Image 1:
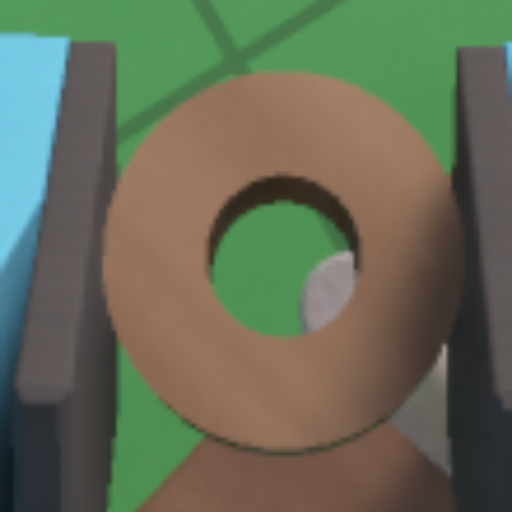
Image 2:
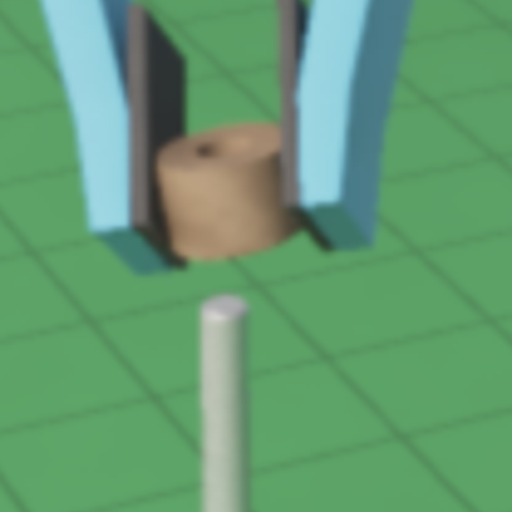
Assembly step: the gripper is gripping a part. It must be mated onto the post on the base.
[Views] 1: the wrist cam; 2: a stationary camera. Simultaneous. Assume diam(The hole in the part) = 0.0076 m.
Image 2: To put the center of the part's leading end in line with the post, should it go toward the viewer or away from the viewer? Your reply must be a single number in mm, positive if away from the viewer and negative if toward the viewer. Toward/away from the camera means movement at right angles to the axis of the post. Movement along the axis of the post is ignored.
0.4
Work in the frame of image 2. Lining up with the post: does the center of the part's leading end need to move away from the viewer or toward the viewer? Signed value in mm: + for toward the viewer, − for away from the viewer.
-0.4
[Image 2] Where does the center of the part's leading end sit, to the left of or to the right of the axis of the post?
right
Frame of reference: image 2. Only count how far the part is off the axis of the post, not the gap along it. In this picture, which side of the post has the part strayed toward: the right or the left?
It has strayed toward the right.
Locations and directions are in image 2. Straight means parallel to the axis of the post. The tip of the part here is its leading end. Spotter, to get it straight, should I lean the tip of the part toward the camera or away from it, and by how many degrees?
Away from the camera, 6°
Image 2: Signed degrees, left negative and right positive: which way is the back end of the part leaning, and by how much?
-9°
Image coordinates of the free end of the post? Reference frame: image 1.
(351, 307)
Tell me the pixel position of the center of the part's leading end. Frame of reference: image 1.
(283, 277)
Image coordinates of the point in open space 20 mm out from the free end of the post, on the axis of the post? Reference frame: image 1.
(294, 244)
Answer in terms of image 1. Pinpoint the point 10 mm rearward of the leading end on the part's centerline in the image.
(283, 259)
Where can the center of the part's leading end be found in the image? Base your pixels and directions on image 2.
(239, 234)
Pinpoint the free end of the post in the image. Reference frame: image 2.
(224, 305)
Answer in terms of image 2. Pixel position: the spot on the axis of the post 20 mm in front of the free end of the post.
(222, 166)
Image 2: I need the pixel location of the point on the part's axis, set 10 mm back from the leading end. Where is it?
(227, 163)
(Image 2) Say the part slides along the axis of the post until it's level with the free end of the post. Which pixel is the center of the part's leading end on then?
(241, 306)
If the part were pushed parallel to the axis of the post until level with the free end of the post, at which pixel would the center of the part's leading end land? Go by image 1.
(313, 307)
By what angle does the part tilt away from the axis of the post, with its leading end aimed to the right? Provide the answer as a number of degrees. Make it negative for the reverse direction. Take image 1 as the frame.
-9
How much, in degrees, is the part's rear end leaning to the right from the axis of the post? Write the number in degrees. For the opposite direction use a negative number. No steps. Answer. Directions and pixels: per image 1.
9
